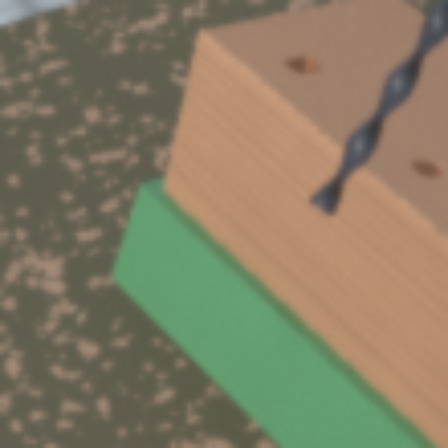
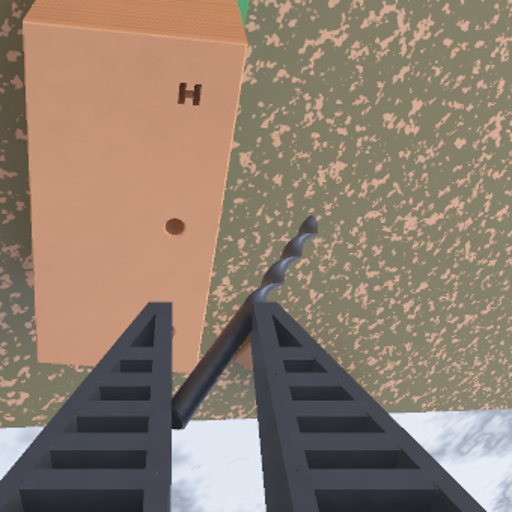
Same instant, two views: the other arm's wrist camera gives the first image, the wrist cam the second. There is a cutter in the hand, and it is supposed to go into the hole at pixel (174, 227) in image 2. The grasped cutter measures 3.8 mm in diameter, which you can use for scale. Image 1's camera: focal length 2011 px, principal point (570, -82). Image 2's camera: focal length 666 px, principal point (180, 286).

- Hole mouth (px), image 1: (428, 167)
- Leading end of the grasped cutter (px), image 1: (320, 208)
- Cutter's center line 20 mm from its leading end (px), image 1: (403, 79)
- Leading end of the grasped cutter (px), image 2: (313, 223)
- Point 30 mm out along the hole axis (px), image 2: (173, 319)
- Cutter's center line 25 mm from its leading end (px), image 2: (267, 287)
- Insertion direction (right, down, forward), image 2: [0.00, -0.61, 0.79]
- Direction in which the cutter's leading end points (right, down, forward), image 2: [0.46, -0.52, 0.72]
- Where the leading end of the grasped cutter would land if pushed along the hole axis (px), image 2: (309, 210)
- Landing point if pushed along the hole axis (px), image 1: (311, 241)

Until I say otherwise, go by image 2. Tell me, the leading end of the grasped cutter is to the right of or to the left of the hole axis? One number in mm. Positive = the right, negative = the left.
28.4

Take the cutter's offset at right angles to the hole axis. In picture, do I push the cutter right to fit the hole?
No

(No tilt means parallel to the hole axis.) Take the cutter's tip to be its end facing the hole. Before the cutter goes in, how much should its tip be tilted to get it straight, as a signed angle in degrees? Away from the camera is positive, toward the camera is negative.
-7°

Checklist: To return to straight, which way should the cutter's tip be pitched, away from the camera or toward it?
The tip should be pitched 7° toward the camera.

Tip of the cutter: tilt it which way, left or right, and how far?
27° to the left

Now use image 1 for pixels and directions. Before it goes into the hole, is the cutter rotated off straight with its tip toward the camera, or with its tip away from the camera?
It's rotated with its tip toward the camera.

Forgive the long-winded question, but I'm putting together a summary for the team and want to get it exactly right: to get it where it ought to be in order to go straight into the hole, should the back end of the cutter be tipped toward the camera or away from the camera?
Toward

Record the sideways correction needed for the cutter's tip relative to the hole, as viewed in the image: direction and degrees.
Right, 17°

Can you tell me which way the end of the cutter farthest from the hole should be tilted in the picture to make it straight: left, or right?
Left
